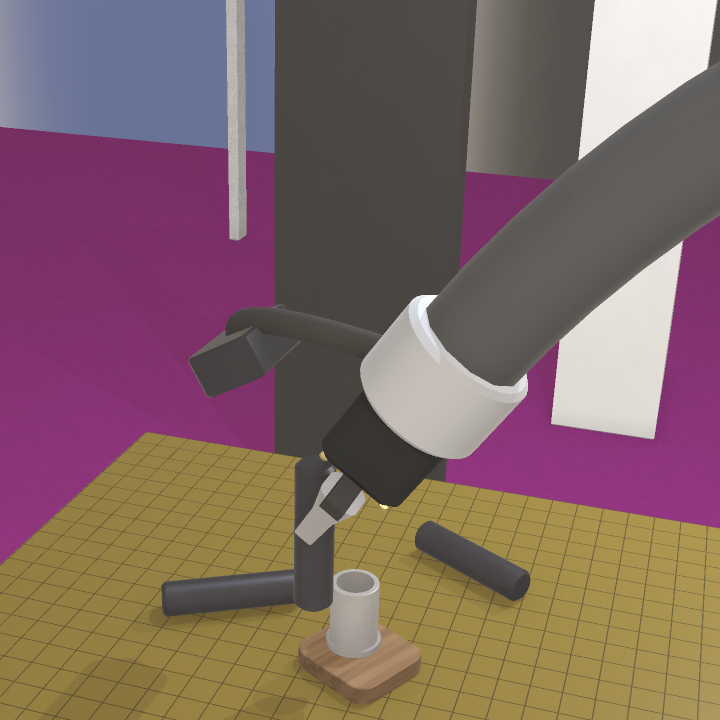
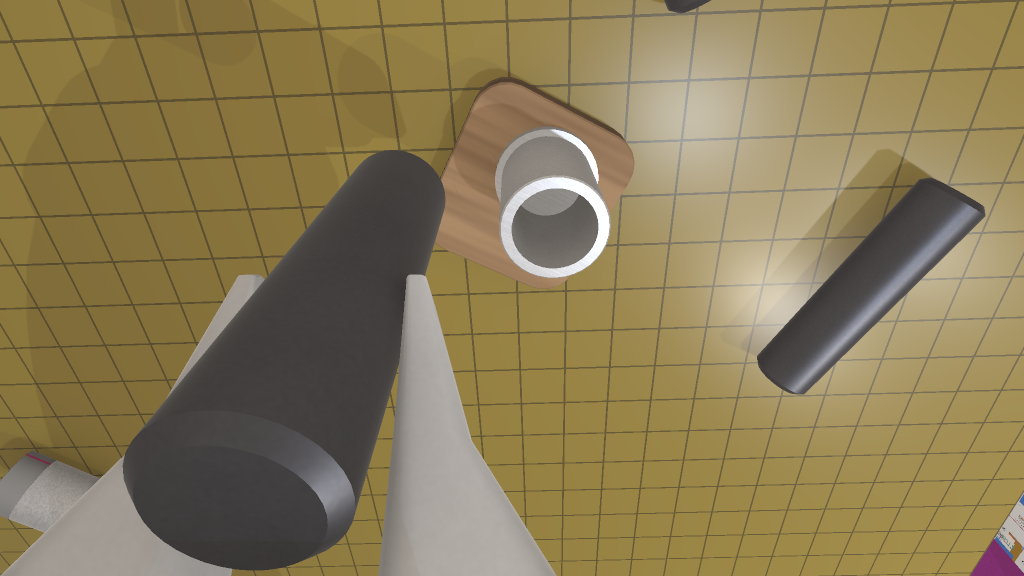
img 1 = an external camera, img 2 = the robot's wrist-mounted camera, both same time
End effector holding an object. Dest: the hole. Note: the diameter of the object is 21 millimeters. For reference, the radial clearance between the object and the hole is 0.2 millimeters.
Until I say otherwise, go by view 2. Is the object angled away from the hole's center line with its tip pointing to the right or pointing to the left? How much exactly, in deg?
0.0°
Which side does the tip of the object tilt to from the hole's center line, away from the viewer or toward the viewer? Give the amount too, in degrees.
0.0°
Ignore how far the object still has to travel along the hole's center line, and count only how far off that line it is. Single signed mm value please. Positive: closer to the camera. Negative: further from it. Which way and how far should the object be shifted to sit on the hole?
-5.9
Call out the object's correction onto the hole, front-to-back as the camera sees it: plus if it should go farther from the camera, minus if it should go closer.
+5.9 mm
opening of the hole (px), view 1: (355, 582)
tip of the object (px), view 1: (313, 602)
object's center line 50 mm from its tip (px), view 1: (314, 520)
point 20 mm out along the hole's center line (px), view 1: (356, 551)
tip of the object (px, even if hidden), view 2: (399, 194)
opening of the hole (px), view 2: (554, 229)
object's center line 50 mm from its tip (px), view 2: (336, 314)
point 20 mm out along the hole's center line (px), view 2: (561, 267)
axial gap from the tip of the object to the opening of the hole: 6.1 mm
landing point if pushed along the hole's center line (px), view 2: (404, 184)
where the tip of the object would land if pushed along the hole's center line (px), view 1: (313, 612)
